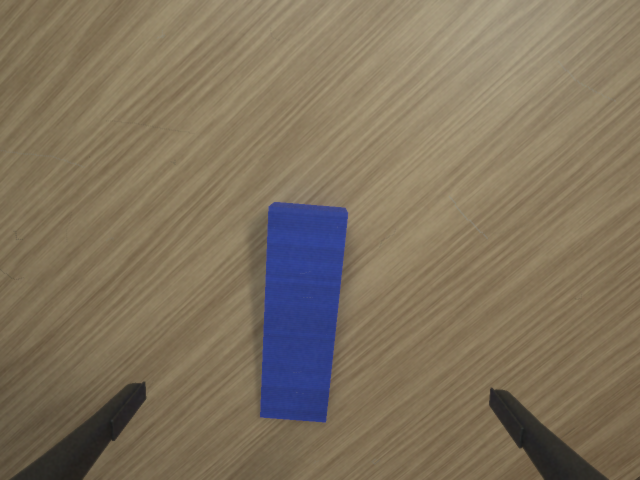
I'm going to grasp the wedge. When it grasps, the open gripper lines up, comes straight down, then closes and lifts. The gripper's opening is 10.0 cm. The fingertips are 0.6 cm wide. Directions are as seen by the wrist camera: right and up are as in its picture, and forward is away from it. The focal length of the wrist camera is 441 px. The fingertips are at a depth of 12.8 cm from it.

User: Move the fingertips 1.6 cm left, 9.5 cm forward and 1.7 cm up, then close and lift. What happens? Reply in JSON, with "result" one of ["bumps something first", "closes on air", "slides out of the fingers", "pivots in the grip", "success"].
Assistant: {"result": "success"}
